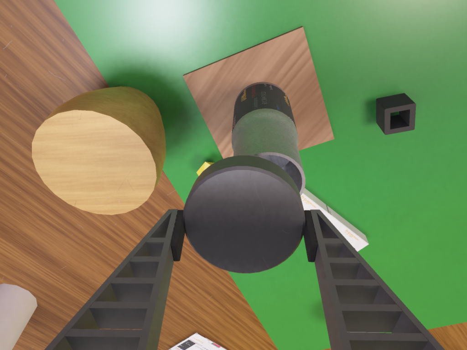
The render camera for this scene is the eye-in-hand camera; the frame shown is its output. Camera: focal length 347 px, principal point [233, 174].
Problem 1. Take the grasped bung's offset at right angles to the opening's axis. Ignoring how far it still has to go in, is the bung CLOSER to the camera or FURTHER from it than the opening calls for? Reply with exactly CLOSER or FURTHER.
CLOSER

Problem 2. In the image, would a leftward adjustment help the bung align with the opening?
No

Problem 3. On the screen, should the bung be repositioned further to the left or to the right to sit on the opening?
It should be repositioned further to the right.

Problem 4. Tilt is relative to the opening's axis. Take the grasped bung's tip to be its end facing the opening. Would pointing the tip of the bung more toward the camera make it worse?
No

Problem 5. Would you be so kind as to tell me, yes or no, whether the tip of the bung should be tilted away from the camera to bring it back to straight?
No

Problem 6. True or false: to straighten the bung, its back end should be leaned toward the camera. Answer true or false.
false
